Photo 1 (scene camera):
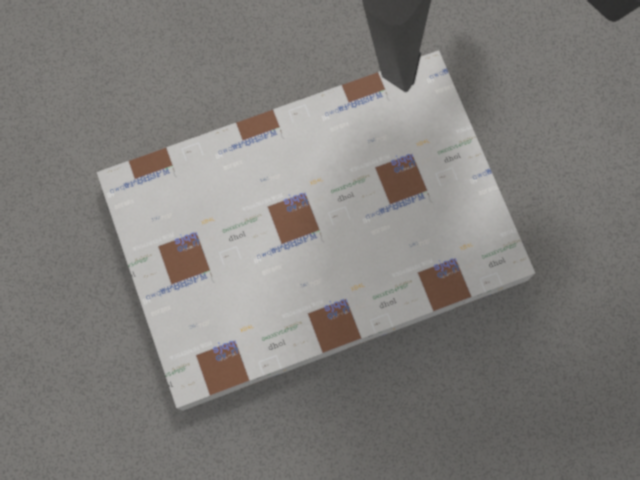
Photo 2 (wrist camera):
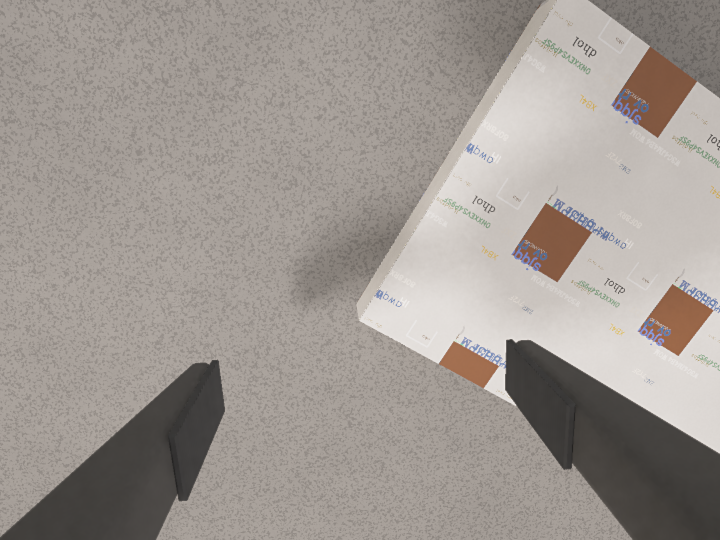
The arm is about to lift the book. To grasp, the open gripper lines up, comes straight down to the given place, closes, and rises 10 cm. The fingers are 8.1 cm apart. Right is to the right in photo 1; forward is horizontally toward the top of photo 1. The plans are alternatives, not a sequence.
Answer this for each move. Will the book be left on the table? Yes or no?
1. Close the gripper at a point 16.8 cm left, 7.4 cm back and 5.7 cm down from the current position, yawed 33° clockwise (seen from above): Yes
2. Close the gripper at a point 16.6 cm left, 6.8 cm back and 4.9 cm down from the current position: Yes
